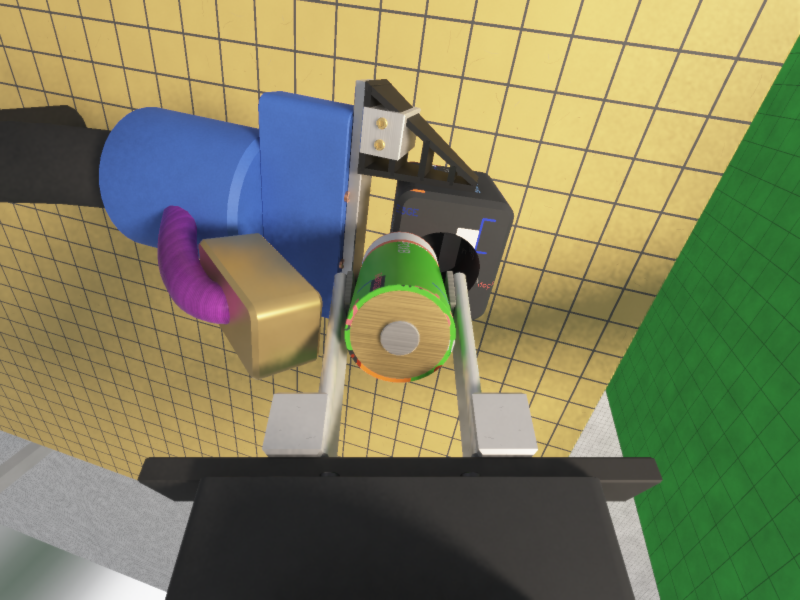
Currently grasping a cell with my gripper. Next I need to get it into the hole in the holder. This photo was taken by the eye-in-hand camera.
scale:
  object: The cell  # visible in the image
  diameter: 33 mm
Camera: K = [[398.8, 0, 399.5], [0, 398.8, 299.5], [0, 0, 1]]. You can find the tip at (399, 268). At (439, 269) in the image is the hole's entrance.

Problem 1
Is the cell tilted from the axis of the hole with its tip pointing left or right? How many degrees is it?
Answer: Left, 1 deg
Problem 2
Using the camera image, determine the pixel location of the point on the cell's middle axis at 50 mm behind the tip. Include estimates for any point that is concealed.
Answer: (399, 320)
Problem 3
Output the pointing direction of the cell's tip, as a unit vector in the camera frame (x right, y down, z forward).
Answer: [0.00, -0.40, 0.92]
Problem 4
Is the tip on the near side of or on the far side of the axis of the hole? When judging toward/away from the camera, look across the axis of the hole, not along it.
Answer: Near side
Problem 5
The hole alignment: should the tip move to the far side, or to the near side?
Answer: Far side
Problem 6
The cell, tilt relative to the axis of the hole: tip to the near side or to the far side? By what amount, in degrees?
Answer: Far side, 8 deg
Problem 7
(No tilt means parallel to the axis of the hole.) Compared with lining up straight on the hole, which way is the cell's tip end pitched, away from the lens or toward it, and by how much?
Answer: Away from the lens, 8°
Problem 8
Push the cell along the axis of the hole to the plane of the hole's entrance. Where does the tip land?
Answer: (400, 265)
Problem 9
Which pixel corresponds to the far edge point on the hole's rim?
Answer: (441, 303)
